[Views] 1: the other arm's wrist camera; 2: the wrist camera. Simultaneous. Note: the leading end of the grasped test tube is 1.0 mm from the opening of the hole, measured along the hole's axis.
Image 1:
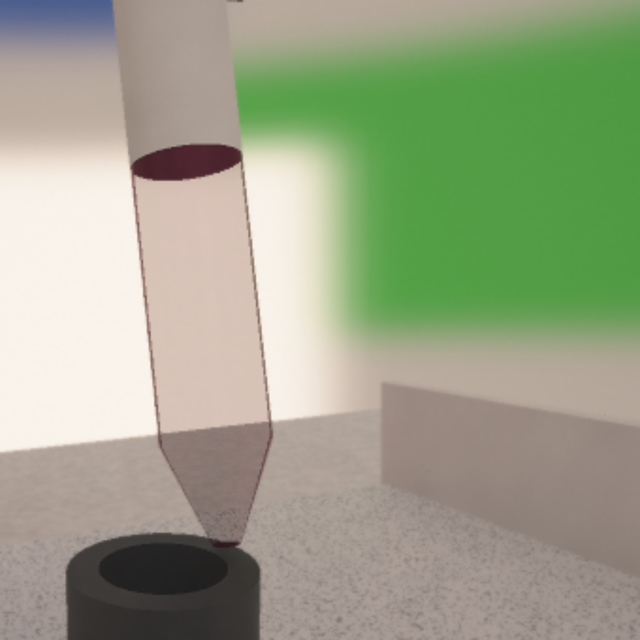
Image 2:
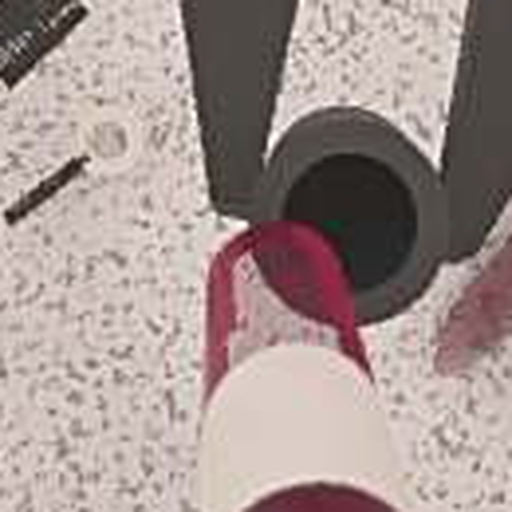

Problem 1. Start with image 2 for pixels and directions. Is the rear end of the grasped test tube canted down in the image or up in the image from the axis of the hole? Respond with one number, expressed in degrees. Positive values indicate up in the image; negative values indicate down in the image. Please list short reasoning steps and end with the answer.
Tip at [270, 254]
50 mm back along its center line: [294, 434]
If it were straight, that would be at [249, 336]
The difference has a component of 100.4 px down in the image
At about 12.79 px/mm, that's 100.4 / 12.79 = 7.8 mm
Its rear end leans asin(7.8 / 50) = 9° that way, so its tip points up in the image
So: -9
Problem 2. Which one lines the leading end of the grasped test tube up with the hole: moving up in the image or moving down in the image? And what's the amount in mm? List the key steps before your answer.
Tip at [270, 254], hole at [349, 222]
Gap along the axis ≈ 1.0 mm
Pushed straight in, it lands at [270, 252]
Its miss has a component of 29.8 px down in the image
Scale that way ≈ 8.88 px/mm
Offset = 29.8 / 8.88 = 3.4 mm
So: 3.4 mm up
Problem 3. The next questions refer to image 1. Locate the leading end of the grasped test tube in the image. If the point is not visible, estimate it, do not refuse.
[226, 544]
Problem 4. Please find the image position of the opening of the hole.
[163, 566]
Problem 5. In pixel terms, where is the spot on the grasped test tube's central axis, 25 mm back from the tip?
[206, 352]
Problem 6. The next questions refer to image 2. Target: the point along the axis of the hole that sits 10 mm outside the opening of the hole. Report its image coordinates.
[351, 233]
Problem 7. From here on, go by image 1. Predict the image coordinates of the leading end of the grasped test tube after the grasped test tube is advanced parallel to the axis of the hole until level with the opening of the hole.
[226, 551]
